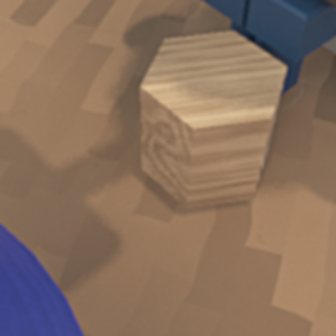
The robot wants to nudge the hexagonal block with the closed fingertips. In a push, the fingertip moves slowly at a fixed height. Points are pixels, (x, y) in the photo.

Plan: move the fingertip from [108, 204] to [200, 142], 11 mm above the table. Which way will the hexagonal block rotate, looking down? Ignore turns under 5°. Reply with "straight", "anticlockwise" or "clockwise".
straight
